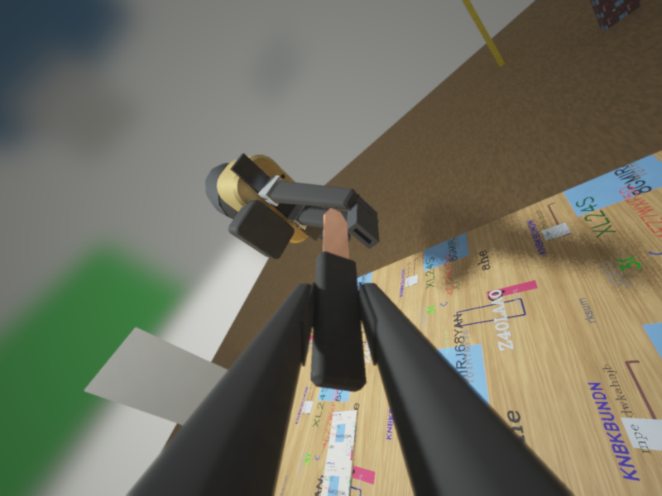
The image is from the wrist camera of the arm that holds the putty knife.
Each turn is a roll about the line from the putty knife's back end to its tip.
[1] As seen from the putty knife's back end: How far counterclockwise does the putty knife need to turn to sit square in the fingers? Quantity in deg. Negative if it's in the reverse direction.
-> 28
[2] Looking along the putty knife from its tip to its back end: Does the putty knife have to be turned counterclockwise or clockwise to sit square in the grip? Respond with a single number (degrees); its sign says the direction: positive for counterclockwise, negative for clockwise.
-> -28
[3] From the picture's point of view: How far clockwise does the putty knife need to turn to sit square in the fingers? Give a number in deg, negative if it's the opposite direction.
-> -28
